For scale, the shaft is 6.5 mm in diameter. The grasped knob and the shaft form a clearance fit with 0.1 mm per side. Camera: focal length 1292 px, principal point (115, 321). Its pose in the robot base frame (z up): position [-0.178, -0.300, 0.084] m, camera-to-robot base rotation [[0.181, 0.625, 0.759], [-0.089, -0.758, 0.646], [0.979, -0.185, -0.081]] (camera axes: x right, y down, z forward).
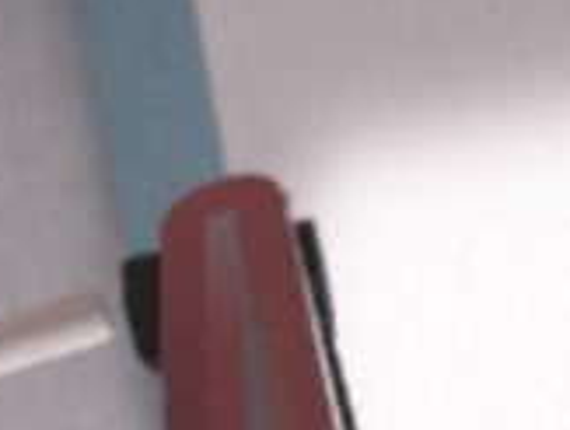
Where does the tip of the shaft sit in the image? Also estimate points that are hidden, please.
(105, 311)

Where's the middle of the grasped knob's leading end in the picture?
(137, 314)

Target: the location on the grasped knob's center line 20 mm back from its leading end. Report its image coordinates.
(304, 280)

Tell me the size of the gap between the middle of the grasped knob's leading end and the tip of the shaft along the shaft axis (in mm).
3.4 mm

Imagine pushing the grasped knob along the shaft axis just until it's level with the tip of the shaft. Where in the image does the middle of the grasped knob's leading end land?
(111, 322)

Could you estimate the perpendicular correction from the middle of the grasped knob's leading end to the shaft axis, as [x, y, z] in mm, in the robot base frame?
[-1.7, 0.4, -0.3]

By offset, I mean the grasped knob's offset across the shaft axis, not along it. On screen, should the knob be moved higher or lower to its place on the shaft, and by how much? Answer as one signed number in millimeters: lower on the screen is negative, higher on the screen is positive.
+1.4 mm

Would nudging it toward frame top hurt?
No

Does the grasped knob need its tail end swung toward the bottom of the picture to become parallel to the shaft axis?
No

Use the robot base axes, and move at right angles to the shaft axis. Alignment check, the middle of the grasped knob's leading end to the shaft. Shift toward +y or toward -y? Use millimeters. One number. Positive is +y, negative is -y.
0.4

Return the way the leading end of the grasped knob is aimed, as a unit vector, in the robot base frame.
[0.13, 0.09, -0.99]

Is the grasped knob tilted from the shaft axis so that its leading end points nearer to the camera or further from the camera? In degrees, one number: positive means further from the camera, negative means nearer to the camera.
1
